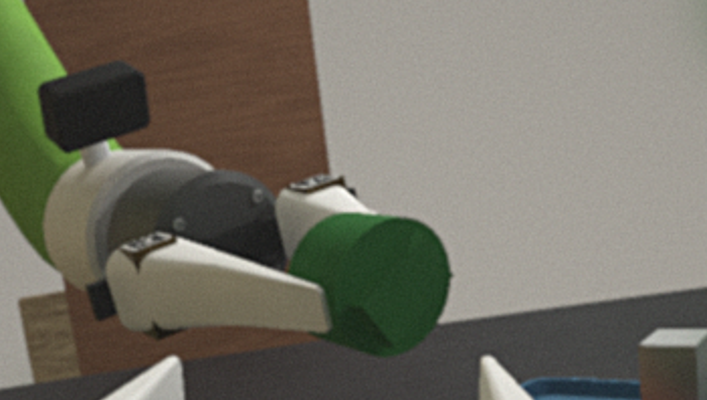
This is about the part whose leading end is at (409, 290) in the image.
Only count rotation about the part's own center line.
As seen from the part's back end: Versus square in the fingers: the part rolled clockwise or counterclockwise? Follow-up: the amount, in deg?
clockwise, 26°
